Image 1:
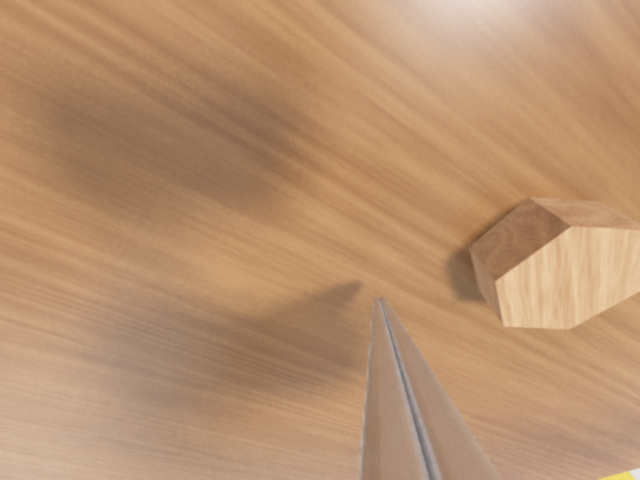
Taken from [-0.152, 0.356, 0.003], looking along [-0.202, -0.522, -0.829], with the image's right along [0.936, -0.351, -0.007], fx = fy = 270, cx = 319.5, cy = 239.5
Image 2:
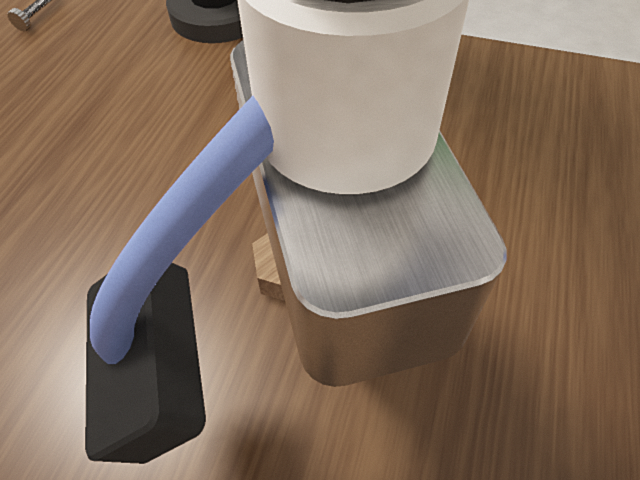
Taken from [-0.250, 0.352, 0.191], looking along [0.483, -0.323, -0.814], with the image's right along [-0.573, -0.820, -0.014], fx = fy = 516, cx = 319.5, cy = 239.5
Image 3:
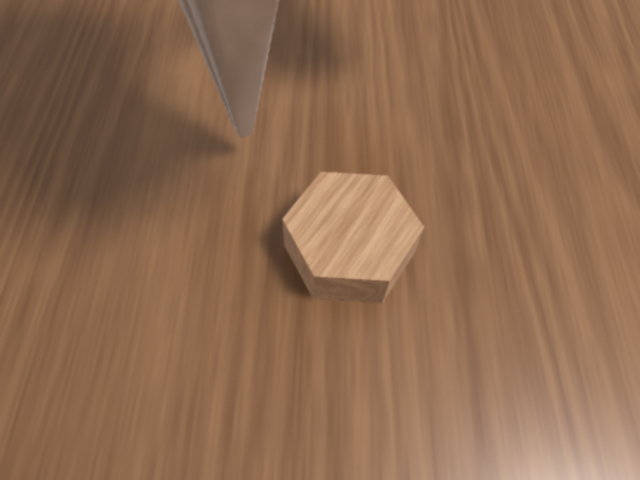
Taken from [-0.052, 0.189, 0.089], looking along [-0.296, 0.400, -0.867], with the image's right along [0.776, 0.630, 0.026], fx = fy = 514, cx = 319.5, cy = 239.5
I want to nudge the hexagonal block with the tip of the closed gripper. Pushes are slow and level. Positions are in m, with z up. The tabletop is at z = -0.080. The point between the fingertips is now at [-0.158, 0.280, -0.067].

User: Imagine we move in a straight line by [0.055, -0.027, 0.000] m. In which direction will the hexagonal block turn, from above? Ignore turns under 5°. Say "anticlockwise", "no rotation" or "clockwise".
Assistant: anticlockwise

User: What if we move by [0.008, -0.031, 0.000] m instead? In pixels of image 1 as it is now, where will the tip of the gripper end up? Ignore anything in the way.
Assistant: [414, 345]
